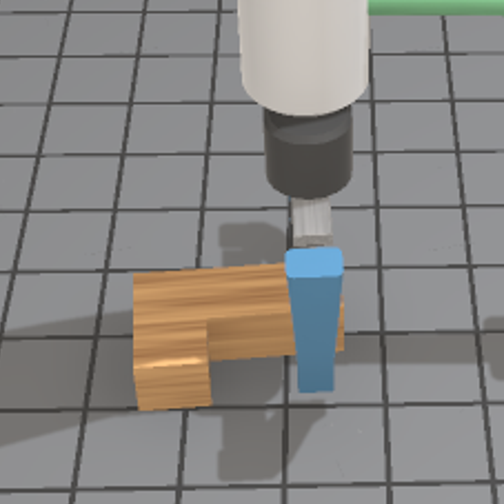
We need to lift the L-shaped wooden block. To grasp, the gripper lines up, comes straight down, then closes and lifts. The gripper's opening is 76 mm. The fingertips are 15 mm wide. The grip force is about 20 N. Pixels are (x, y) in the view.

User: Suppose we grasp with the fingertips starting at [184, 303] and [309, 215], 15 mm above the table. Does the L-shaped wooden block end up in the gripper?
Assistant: No.
